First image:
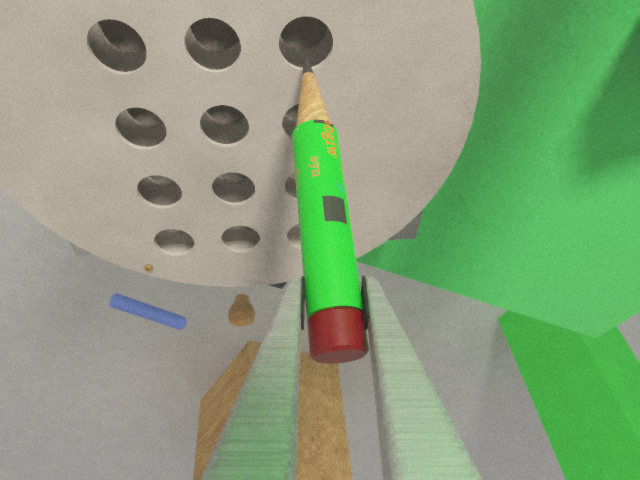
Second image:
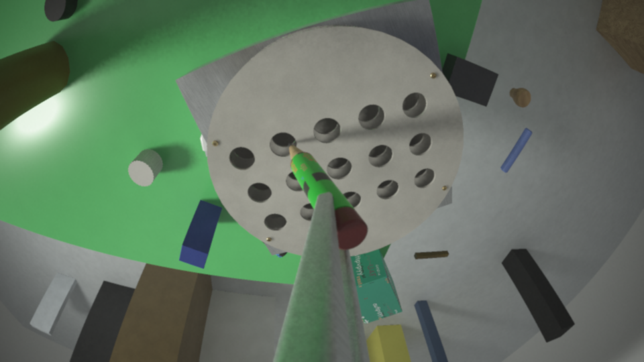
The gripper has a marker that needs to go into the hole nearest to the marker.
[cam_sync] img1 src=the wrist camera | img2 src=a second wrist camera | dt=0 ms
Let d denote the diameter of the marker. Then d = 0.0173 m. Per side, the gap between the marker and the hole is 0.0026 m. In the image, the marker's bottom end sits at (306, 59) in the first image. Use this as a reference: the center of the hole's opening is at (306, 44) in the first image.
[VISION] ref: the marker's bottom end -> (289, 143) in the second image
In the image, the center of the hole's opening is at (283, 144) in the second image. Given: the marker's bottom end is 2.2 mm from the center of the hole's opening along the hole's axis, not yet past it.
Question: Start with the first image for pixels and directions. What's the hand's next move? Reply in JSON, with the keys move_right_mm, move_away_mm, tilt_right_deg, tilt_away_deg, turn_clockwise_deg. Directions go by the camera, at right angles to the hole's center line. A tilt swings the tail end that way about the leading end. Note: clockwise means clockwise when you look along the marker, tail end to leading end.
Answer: {"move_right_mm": 0.9, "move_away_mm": -5.5, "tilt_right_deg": 2, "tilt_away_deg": -15, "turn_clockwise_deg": 0}
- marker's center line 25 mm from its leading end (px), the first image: (311, 103)
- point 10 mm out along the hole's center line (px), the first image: (307, 55)
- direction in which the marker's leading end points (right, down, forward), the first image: [-0.09, -0.87, 0.48]
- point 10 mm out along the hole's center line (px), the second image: (282, 150)
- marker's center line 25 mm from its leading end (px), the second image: (296, 155)
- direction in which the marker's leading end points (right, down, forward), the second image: [-0.32, -0.44, 0.84]
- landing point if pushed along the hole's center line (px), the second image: (289, 142)
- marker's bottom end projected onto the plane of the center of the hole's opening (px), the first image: (305, 57)

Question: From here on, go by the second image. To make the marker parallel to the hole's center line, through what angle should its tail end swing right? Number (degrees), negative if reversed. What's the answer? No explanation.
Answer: -14

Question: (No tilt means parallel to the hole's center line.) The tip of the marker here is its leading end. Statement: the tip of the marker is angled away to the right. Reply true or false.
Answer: false
